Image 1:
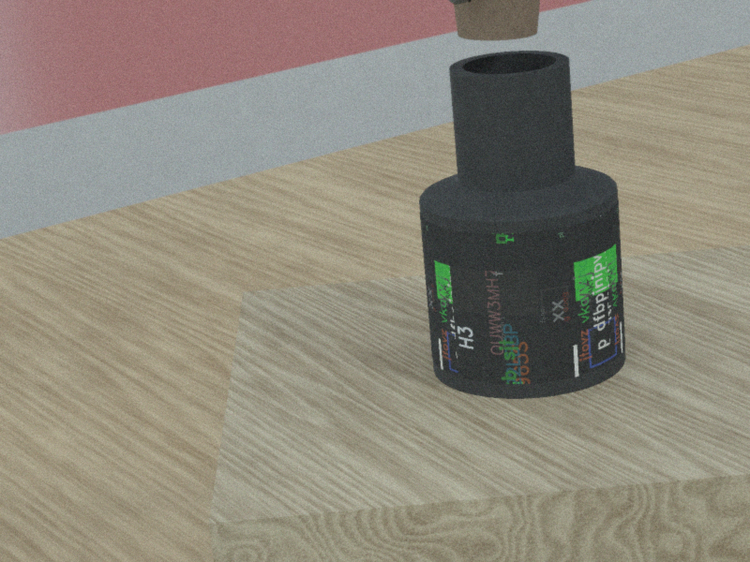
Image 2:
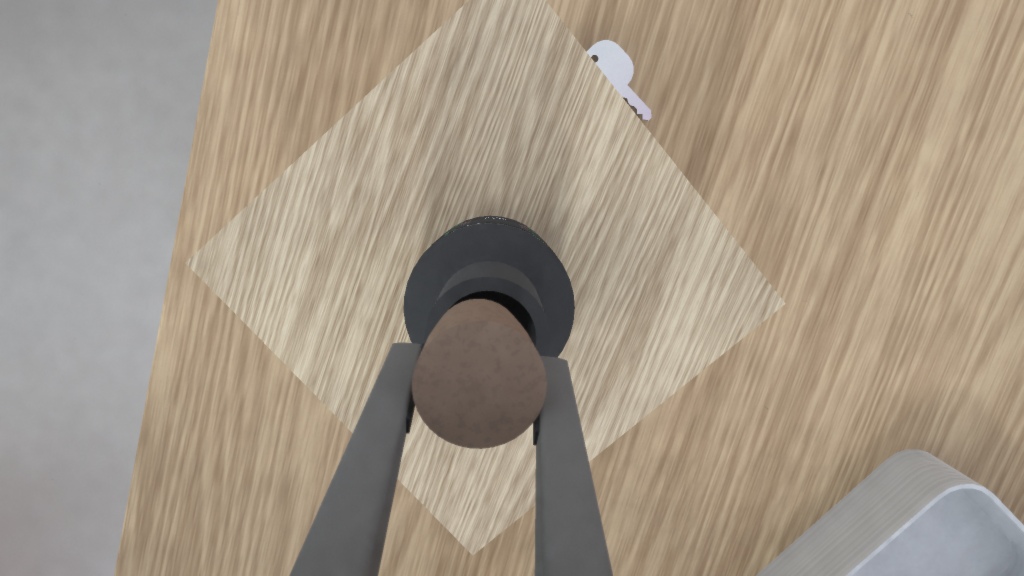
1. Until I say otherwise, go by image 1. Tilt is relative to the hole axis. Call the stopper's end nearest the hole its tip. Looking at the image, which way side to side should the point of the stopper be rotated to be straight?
Right
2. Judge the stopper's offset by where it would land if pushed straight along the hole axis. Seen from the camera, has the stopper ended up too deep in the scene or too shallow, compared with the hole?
Too shallow
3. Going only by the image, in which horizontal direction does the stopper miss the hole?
Leftward
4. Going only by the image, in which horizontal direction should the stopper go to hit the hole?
Rightward
